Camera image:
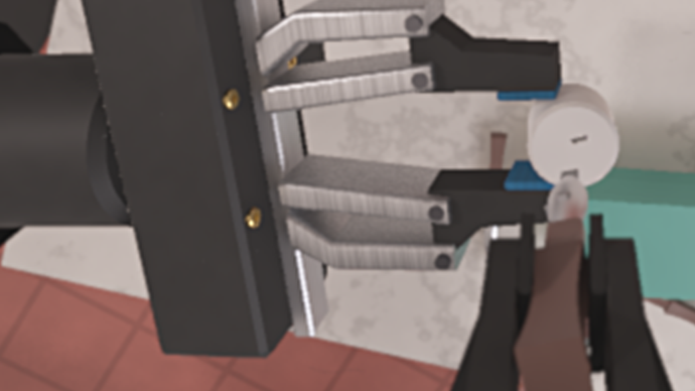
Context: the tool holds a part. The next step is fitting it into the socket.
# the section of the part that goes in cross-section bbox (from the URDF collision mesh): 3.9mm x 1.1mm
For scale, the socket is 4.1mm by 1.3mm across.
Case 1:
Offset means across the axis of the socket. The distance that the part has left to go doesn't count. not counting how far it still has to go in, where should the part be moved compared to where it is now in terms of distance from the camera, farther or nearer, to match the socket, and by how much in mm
farther, 1.7 mm
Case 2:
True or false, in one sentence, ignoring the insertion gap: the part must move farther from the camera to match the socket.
True, it must move farther from the camera.
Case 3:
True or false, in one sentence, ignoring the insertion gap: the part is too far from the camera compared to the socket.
False, it is not too far from the camera.
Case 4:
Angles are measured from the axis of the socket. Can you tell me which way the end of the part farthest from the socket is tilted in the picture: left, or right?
Left
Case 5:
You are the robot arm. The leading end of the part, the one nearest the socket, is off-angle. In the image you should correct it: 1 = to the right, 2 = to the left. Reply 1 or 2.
2
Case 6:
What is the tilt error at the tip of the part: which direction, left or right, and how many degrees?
Right, 3°
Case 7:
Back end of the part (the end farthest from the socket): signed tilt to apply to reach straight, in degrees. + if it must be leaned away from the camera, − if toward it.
6°
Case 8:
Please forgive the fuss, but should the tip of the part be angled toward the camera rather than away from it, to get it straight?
Yes
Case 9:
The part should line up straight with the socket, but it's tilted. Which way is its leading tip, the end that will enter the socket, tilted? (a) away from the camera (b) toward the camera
a
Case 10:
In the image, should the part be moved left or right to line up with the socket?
Right
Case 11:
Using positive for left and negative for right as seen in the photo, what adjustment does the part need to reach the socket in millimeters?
-3.2 mm
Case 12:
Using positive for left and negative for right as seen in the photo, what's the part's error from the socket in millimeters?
+3.2 mm
